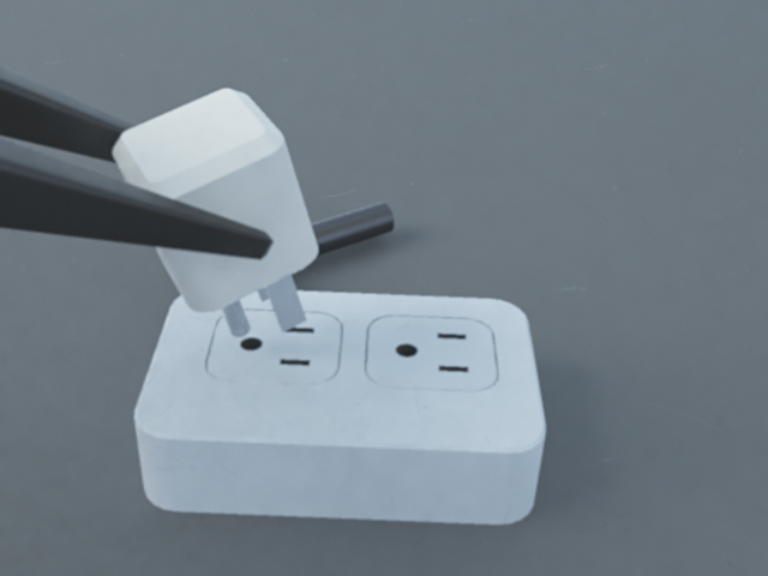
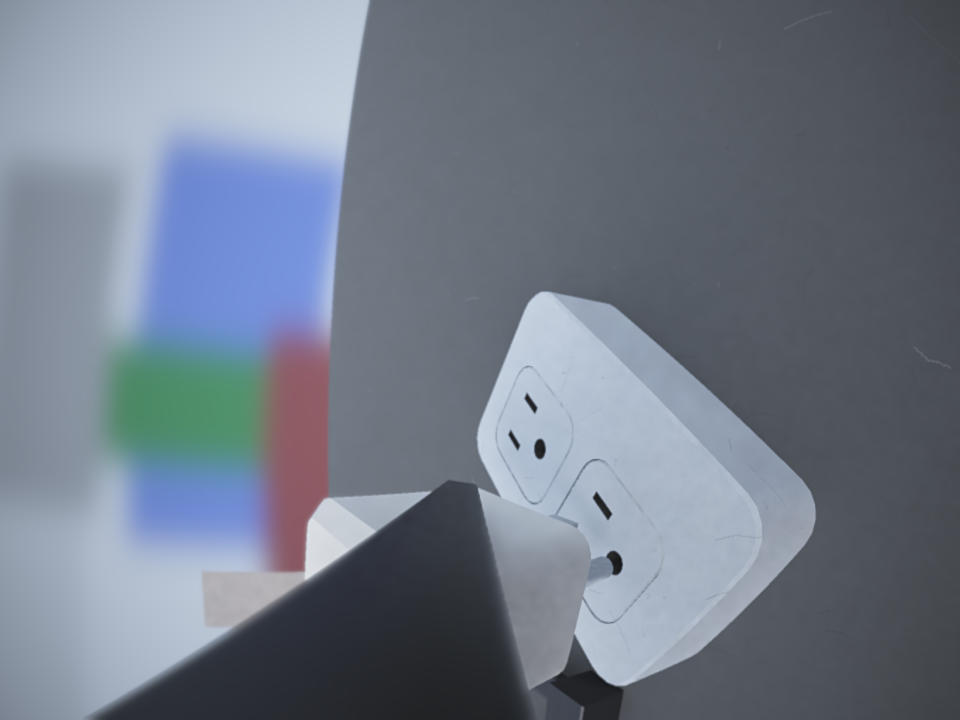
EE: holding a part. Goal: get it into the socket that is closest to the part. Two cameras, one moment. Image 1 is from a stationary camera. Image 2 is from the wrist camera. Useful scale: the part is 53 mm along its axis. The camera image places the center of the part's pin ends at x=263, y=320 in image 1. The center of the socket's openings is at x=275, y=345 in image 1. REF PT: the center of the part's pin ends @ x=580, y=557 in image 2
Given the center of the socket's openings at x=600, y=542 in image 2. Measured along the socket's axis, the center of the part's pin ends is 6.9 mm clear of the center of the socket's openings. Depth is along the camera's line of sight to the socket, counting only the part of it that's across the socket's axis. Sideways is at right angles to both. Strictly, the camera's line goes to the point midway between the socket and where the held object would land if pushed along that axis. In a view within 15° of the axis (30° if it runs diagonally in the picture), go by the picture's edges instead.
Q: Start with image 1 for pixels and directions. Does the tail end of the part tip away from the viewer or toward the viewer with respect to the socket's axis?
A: toward

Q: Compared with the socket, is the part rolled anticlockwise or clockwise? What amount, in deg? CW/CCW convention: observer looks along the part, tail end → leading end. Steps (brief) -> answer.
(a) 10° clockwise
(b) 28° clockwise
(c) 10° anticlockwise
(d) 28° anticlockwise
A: Across its leading end, its midline runs from x=232, y=335 to x=294, y=304
Matched to the socket, that would run from x=230, y=324 to x=297, y=315
So it's rolled about 28° anticlockwise
Answer: d

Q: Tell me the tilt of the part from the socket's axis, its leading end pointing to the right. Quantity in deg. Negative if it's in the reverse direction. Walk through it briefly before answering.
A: Leading end at x=263, y=320
50 mm back along its center line: x=197, y=147
If it were straight, that would be at x=256, y=124
The difference has a component of 58.8 px to the left
At about 4.95 px/mm, that's 58.8 / 4.95 = 11.9 mm
Its tail end leans asin(11.9 / 50) = 14° that way, so its leading end points to the right
Answer: 14

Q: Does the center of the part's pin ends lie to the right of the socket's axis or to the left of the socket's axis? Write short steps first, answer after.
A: Leading end at x=263, y=320, socket at x=275, y=345
Gap along the axis ≈ 6.9 mm
Pushed straight in, it lands at x=264, y=343
Its miss has a component of 11.0 px to the left
Scale that way ≈ 4.22 px/mm
Offset = 11.0 / 4.22 = 2.6 mm
Answer: left
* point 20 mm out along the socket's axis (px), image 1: x=273, y=275
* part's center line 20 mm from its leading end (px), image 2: x=514, y=579
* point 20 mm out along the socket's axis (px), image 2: x=522, y=554
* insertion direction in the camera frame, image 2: [0.88, 0.09, 0.46]
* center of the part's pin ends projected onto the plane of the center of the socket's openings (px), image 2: x=605, y=552
